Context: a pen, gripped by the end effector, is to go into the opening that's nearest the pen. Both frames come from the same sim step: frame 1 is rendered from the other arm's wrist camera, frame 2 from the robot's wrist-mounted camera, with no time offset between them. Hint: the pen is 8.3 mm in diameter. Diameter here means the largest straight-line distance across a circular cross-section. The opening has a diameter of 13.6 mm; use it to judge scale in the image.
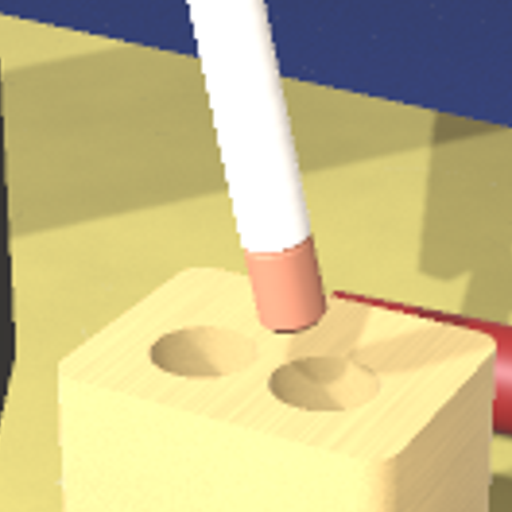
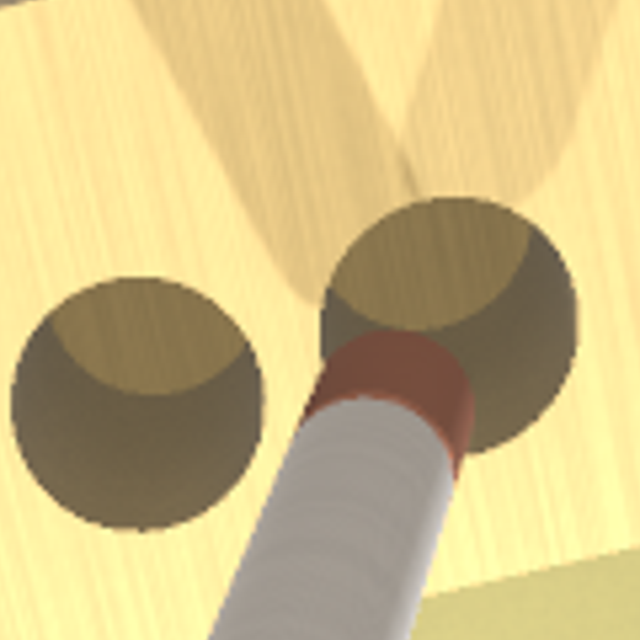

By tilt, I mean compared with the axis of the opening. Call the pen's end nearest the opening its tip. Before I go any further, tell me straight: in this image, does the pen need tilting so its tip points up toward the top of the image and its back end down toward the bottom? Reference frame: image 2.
No
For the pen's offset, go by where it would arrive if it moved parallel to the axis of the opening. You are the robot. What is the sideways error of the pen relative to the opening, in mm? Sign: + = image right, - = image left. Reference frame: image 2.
-3.0 mm
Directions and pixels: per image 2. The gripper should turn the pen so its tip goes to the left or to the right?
So the tip goes to the left.
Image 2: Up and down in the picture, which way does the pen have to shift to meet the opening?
Up
